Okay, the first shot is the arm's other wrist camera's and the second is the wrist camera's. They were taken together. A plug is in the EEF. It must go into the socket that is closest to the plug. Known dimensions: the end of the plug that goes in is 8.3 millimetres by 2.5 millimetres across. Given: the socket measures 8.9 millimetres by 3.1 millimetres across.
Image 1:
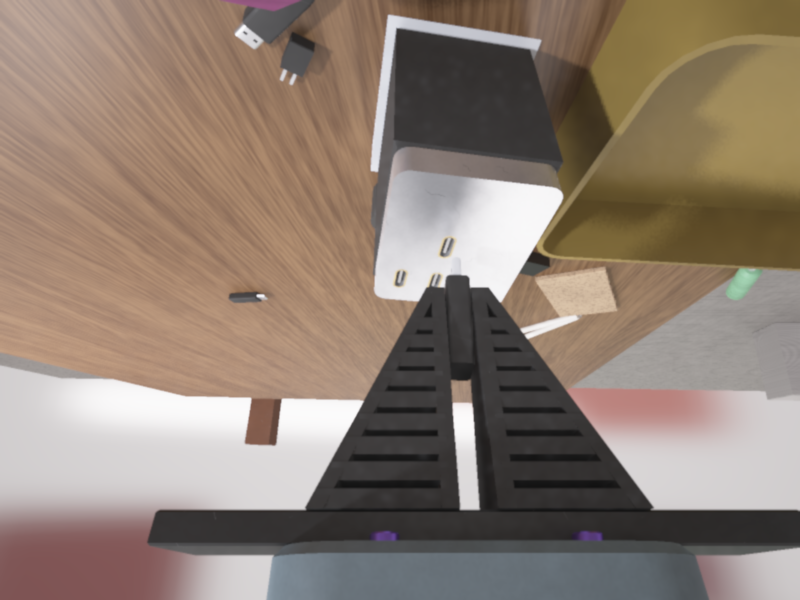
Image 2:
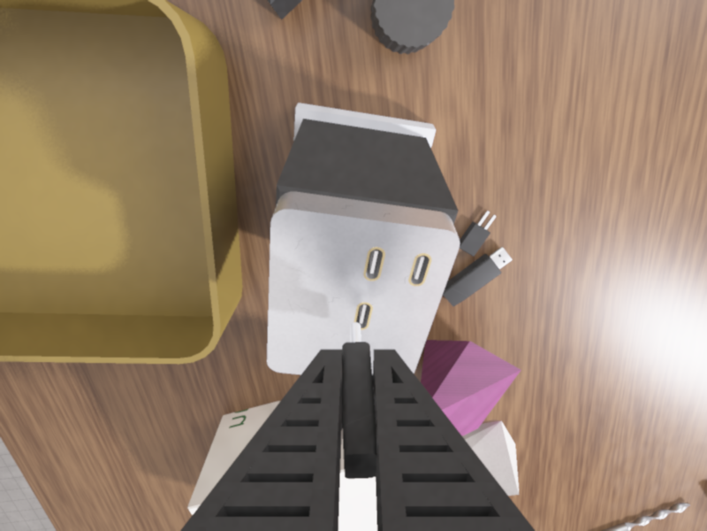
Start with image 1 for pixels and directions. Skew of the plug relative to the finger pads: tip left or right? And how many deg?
1.8 degrees right
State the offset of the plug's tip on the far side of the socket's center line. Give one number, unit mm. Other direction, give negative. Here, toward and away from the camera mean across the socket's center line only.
+0.6
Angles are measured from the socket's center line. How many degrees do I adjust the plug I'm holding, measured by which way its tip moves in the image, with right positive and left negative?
-1.5°
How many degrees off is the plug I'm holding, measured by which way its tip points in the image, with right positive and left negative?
1.5°
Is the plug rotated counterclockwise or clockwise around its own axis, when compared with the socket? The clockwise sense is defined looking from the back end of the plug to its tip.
Counterclockwise
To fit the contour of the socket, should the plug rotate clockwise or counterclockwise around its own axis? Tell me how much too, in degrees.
8.7 degrees clockwise
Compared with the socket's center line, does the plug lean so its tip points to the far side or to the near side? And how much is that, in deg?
2.3 degrees to the far side
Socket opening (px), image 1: (447, 247)
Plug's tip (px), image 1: (455, 266)
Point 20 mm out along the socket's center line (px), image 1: (450, 305)
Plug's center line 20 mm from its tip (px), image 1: (457, 325)
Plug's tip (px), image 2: (355, 333)
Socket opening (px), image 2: (362, 316)
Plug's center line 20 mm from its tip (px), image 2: (357, 404)
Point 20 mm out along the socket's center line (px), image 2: (363, 377)
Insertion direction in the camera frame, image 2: [0.00, -0.59, 0.81]
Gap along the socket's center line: 6.5 mm
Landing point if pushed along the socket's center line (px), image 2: (355, 315)
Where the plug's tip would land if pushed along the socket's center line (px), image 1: (453, 248)
